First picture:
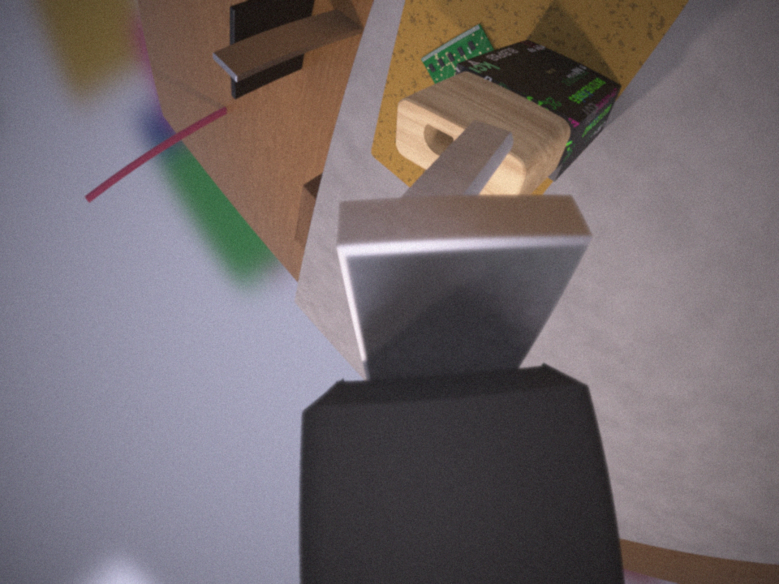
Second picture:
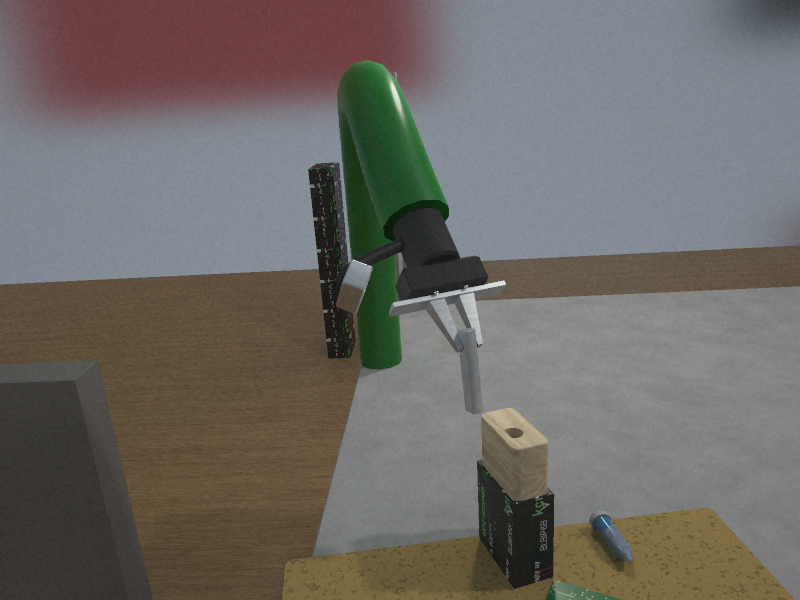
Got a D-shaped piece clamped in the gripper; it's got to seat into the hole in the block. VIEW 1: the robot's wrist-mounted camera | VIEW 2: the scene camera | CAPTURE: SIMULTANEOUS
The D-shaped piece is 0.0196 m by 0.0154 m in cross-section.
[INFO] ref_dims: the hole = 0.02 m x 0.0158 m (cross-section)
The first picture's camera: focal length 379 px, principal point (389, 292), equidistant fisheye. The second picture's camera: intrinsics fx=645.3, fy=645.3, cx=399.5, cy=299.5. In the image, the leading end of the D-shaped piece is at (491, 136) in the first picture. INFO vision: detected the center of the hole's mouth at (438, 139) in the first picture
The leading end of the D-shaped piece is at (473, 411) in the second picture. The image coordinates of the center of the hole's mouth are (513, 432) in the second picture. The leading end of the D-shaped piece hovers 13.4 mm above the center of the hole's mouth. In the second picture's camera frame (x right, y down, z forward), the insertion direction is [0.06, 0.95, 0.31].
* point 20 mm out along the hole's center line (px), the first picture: (413, 154)
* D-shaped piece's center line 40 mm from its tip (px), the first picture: (448, 187)
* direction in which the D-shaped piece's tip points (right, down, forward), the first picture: [0.54, -0.71, 0.46]
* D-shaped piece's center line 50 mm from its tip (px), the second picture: (469, 363)
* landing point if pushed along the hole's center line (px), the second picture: (474, 422)
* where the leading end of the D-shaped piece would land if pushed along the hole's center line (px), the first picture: (506, 126)
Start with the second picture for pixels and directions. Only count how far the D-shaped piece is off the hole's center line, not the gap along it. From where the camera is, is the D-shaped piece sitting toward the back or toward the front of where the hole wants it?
back
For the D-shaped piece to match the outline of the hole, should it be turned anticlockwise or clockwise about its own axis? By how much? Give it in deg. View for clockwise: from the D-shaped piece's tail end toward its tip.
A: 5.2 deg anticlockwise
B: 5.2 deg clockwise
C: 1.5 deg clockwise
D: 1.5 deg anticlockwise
B
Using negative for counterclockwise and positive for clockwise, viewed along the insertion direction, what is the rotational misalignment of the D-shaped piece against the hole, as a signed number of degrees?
-5.2°
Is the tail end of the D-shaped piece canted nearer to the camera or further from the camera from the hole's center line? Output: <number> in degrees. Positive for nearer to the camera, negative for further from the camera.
-9.6
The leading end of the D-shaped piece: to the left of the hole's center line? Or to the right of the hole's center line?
left
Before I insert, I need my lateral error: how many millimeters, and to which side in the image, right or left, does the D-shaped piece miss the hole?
38.6 mm, left
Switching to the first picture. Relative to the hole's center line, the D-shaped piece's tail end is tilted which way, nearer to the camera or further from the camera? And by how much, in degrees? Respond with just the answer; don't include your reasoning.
nearer, 6.2 deg
